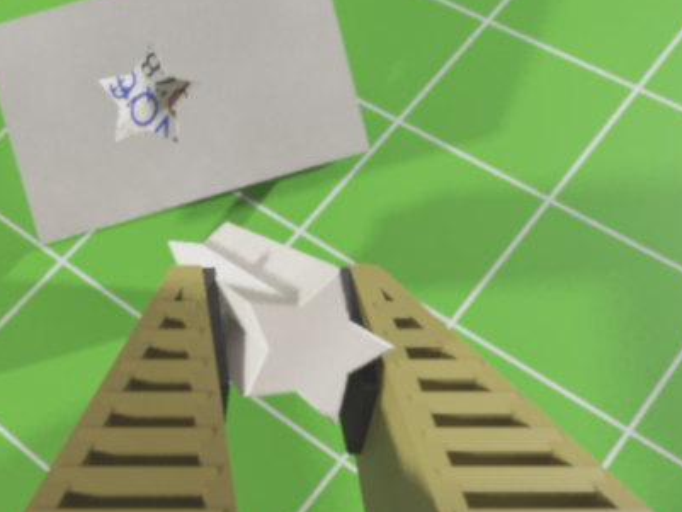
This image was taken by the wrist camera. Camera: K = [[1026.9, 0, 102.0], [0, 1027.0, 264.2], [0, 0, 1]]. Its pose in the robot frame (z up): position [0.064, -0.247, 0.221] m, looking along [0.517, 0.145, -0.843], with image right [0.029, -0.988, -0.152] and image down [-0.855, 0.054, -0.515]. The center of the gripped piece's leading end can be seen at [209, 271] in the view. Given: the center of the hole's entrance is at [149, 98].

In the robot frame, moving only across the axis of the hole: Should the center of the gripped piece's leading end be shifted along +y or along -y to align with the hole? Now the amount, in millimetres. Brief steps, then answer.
Move right ≈ -11.8 mm, along [0.04, -0.98, -0.17]
Move toward the bottom of the picture ≈ -37.4 mm, along [-0.80, 0.07, -0.60]
y: -11.8 × -0.98 + -37.4 × 0.07 = 8.9 mm
Final answer: 8.9 mm +y
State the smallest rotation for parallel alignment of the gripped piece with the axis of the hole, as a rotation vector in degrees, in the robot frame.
[-1, 0, -1]
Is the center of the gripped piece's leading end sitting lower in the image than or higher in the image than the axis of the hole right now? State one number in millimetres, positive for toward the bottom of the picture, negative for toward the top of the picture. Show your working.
Tip at [209, 271], hole at [149, 98]
Gap along the axis ≈ 17.7 mm
Pushed straight in, it lands at [199, 262]
Its miss has a component of 164.4 px toward the bottom of the picture
Scale that way ≈ 4.4 px/mm
Offset = 164.4 / 4.4 = 37.4 mm
Final answer: 37.4
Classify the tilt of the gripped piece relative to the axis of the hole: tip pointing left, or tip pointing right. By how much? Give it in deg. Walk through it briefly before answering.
Tip at [209, 271]
50 mm back along its center line: [257, 307]
If it were straight, that would be at [248, 305]
The difference has a component of 8.4 px right
At about 6.05 px/mm, that's 8.4 / 6.05 = 1.4 mm
Its tail end leans asin(1.4 / 50) = 2° that way, so its tip points left
Final answer: 2° left
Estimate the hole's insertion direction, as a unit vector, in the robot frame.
[0.60, 0.16, -0.78]
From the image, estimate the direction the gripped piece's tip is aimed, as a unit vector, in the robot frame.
[0.61, 0.19, -0.77]
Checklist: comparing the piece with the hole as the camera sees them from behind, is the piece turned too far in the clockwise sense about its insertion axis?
Yes
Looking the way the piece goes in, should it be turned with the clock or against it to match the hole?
Against it
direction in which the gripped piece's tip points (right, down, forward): [-0.05, -0.11, 0.99]
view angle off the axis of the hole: 5°
